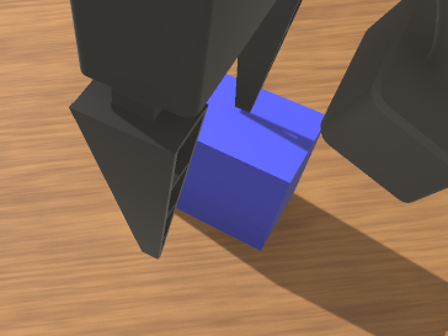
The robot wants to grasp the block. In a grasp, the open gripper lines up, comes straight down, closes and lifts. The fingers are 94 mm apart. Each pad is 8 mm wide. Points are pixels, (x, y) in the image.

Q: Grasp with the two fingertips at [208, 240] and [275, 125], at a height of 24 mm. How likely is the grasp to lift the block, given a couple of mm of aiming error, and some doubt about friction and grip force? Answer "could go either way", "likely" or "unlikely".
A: likely
